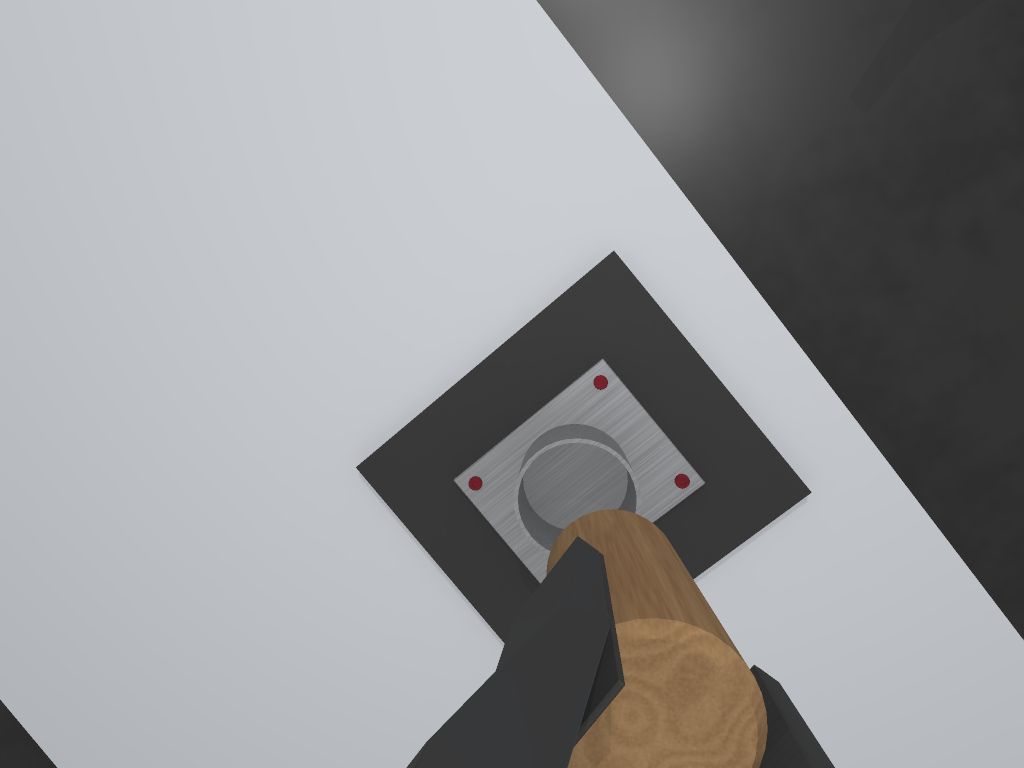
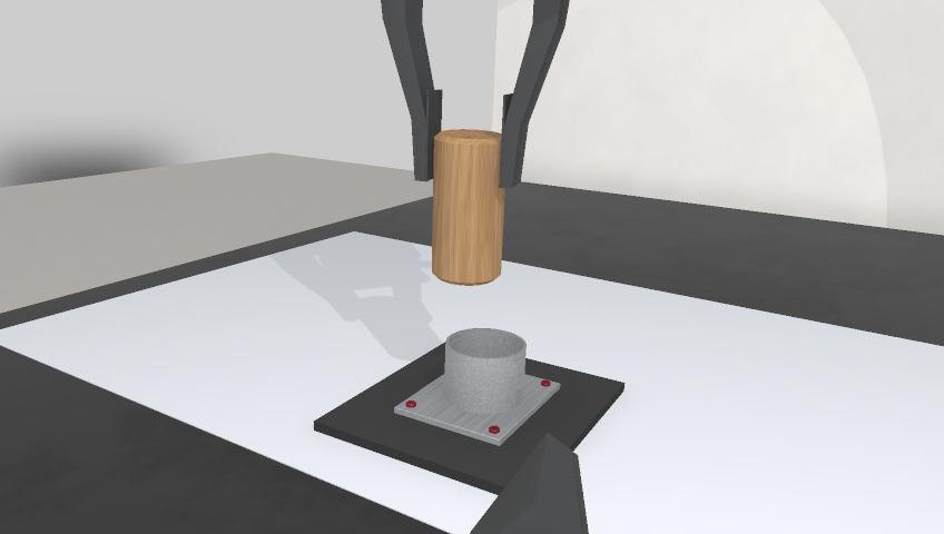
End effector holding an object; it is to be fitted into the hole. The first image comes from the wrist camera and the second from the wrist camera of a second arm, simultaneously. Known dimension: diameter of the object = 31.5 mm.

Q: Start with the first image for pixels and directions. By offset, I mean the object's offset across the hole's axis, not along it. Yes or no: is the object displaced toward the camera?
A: No
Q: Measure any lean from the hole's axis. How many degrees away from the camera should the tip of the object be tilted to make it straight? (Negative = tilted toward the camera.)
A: -2°
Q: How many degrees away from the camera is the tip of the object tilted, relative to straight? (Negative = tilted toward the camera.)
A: 2°
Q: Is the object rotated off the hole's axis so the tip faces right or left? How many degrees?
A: Left, 1°
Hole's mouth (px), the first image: [576, 500]
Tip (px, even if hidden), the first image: [611, 570]
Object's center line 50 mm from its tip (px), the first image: [642, 681]
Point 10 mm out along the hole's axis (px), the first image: [577, 511]
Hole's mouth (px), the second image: [486, 342]
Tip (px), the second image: [466, 275]
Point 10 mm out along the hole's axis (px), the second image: [487, 322]
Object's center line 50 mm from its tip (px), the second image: [470, 166]
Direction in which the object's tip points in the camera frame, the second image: [-0.04, 0.95, 0.32]
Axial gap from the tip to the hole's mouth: 30.6 mm
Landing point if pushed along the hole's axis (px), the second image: [463, 337]
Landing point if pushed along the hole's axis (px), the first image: [603, 529]
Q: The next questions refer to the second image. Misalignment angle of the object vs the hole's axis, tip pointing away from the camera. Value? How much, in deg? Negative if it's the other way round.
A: 3
